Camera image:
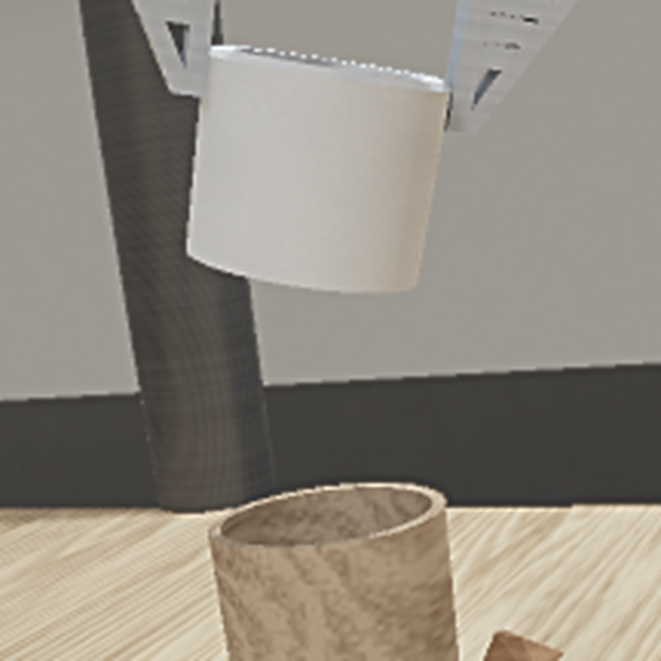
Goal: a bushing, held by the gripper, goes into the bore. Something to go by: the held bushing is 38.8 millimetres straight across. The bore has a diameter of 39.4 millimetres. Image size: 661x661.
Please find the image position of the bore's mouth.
[325, 514]

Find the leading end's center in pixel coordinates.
[302, 264]

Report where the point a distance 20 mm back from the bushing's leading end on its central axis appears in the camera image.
[319, 135]

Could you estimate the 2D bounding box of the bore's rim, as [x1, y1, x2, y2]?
[219, 486, 431, 545]

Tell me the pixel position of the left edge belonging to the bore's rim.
[220, 528]

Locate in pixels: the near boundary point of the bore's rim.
[328, 542]

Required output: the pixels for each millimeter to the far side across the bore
1.3

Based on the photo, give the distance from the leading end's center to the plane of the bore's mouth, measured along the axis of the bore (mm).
44.1

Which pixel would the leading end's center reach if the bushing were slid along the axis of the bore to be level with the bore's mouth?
[334, 520]

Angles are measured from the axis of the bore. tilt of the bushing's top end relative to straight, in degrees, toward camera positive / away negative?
+7°

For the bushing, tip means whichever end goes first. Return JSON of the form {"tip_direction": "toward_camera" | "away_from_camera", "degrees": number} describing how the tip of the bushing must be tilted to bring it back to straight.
{"tip_direction": "toward_camera", "degrees": 7}

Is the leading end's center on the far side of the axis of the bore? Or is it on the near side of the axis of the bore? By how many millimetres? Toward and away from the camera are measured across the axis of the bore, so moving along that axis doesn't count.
Hard to tell from this view: somewhere between 8.0 mm to the near side and 2.0 mm to the far side. A closer look or another angle would help.

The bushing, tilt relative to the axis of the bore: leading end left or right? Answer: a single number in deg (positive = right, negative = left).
-15

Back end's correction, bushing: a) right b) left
b

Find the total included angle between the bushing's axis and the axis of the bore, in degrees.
17
